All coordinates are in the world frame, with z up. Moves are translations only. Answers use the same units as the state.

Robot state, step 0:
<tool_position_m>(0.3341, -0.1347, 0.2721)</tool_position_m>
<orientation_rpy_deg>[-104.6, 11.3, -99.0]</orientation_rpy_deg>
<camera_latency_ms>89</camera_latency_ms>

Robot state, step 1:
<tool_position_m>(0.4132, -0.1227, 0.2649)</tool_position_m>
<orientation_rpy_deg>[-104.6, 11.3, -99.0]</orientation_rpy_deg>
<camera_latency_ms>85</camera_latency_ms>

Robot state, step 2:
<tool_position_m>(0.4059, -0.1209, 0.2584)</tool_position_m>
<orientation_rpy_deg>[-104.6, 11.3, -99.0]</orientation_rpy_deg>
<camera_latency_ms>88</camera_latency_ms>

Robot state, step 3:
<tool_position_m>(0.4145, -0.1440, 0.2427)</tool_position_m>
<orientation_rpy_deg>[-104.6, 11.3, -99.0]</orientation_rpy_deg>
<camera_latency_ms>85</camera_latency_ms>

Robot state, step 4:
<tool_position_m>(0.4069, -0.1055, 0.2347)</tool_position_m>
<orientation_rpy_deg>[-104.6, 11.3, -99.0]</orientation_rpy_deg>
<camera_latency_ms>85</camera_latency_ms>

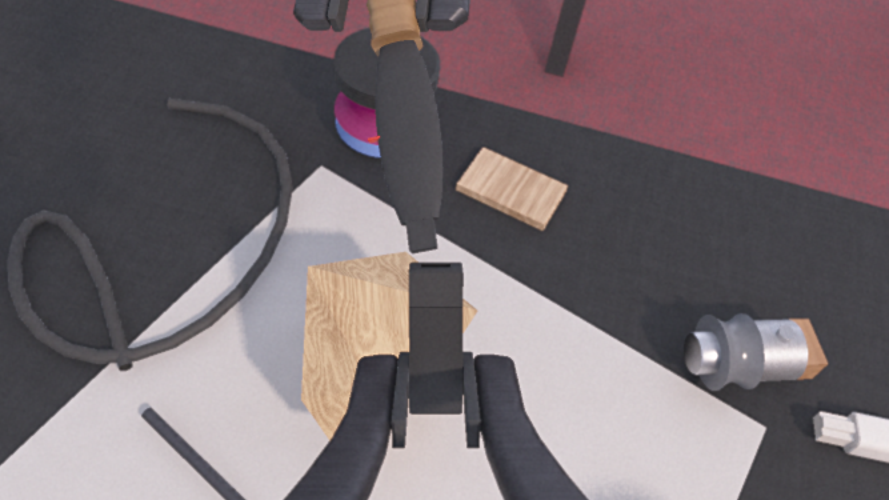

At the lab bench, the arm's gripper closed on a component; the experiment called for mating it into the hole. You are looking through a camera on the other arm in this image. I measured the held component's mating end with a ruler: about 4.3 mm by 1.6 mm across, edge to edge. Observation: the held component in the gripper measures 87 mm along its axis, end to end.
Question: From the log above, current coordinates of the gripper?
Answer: (0.4069, -0.1055, 0.2347)
